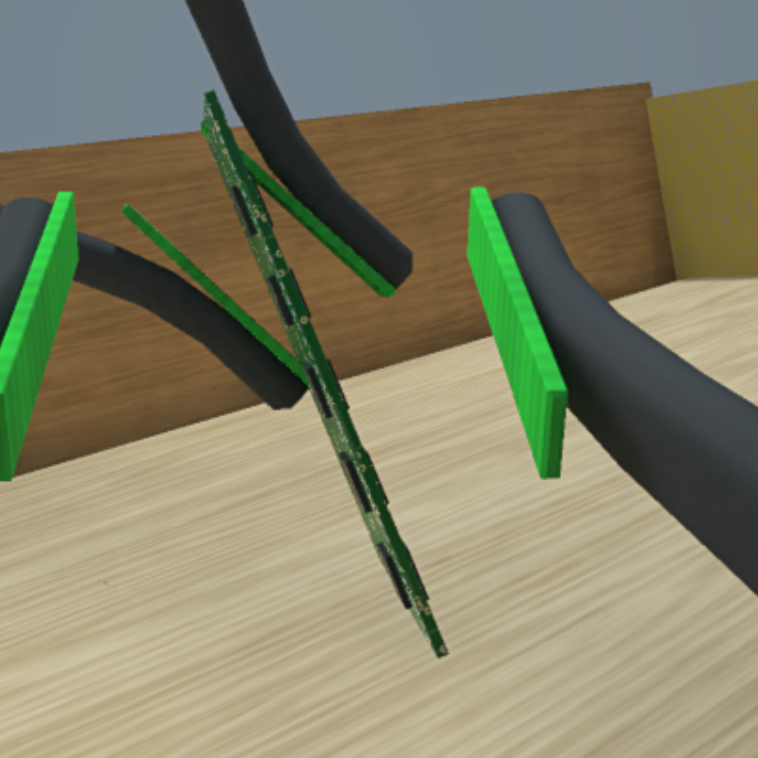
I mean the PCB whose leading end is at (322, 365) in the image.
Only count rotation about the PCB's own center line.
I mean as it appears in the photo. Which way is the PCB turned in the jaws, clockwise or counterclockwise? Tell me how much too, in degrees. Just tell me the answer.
25.1° clockwise
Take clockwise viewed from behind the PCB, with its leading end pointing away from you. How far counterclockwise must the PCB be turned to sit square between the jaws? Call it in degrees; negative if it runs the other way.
-25.1
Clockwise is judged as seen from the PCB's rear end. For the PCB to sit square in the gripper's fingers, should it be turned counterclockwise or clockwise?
clockwise
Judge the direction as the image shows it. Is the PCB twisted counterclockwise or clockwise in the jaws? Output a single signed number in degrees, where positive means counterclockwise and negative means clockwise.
-25.1
